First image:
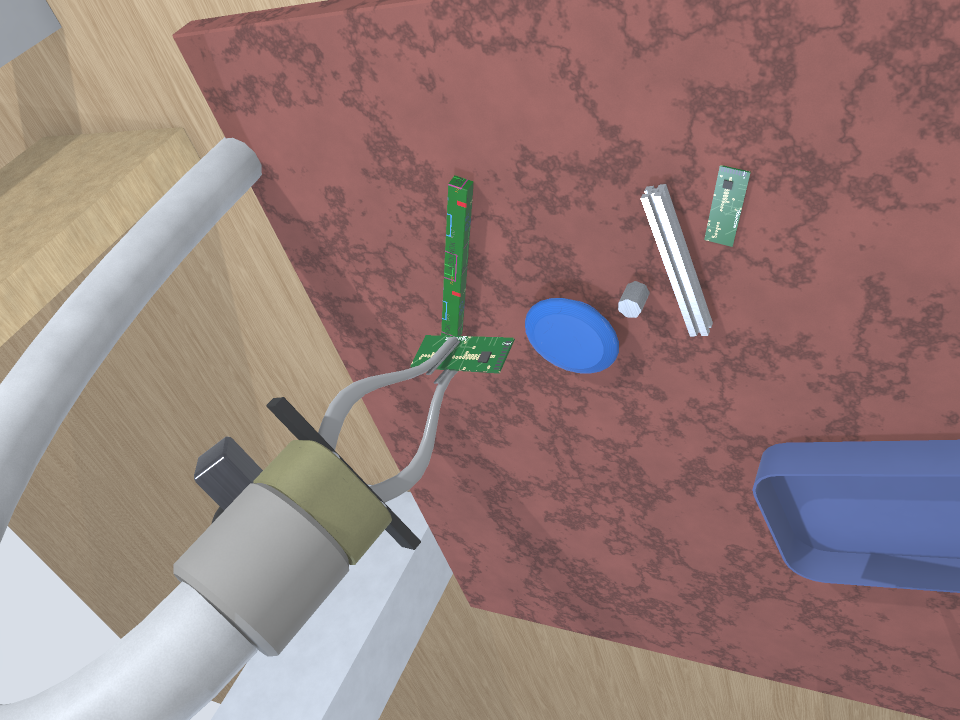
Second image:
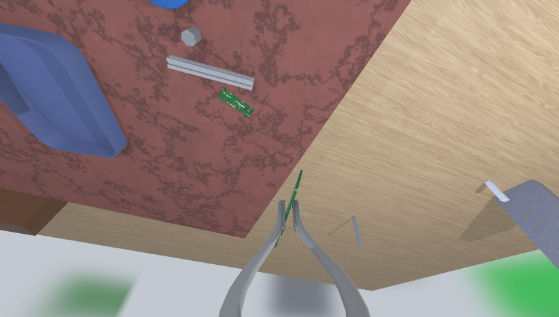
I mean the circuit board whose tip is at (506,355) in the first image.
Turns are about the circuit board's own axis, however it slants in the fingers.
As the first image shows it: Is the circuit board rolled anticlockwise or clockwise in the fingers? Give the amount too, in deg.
Anticlockwise, 15.5°
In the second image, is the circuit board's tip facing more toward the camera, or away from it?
Away
